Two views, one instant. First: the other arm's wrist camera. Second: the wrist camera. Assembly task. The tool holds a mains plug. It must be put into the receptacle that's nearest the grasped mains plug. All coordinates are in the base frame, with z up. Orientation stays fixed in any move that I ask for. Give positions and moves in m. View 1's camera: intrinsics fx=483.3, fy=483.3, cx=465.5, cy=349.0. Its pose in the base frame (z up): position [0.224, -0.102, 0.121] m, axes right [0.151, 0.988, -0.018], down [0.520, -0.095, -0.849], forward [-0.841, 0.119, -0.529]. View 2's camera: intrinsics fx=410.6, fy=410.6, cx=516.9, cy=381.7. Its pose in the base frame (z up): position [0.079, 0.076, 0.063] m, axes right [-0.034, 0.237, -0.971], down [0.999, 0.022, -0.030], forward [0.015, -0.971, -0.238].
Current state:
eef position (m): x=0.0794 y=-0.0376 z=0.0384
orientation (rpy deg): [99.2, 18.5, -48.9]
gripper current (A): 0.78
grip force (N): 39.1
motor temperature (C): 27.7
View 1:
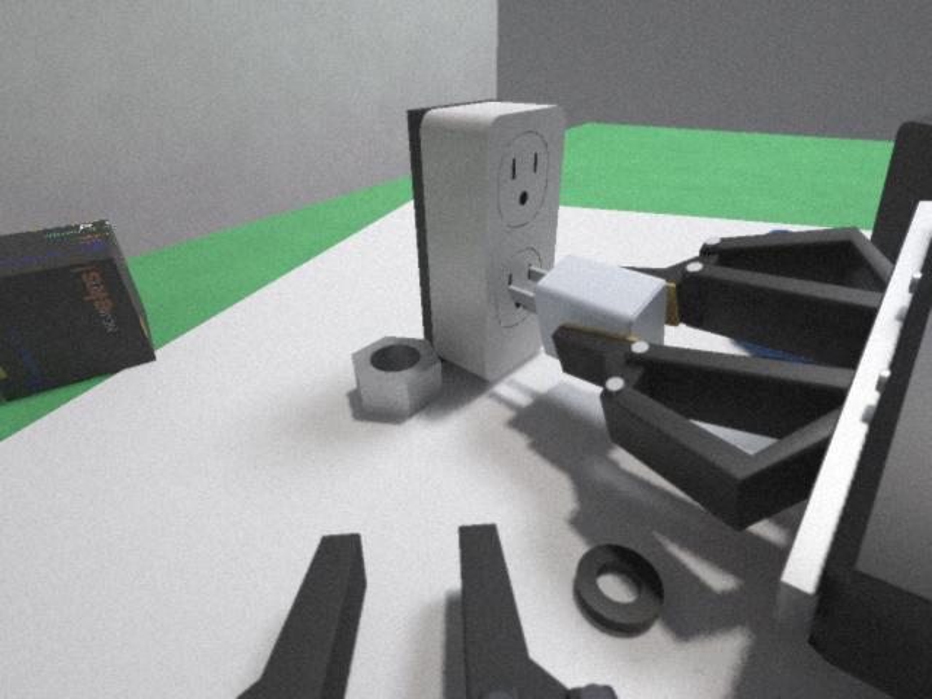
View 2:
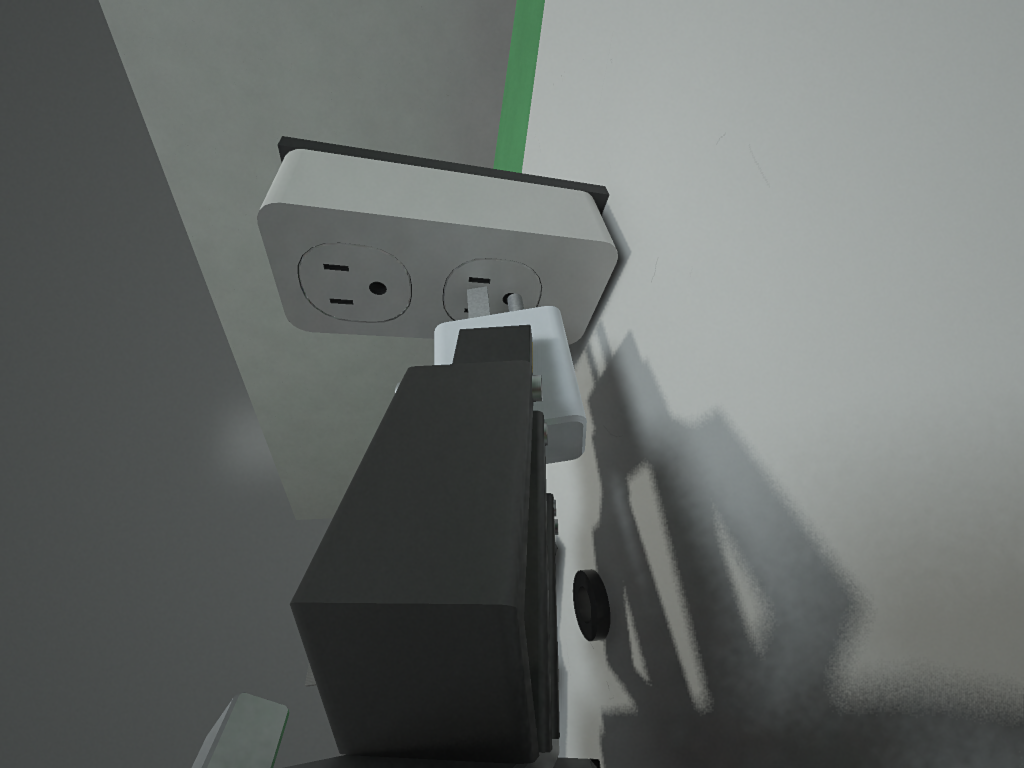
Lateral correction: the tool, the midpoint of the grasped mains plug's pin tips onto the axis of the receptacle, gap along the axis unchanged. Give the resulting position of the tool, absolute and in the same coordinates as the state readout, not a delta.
x=0.0794 y=-0.0376 z=0.0396
